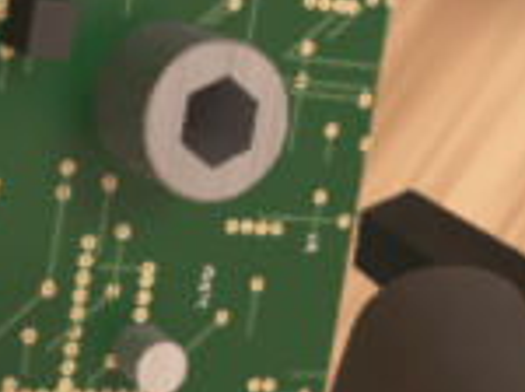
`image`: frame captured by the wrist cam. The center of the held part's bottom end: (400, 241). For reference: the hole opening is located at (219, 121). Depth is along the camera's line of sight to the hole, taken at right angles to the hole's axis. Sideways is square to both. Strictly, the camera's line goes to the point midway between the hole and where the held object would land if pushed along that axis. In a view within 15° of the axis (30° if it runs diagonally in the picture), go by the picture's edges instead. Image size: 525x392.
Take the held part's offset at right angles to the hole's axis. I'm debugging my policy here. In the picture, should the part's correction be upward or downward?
Upward
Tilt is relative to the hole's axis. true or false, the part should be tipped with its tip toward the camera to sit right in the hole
true
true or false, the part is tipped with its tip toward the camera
false
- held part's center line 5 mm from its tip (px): (423, 257)
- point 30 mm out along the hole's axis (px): (400, 201)
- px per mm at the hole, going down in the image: 9.0
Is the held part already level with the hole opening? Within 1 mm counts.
no
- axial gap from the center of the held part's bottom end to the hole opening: 31 mm
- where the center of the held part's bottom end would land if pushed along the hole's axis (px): (214, 152)
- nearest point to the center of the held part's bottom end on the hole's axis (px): (407, 203)
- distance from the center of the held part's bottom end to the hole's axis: 3 mm
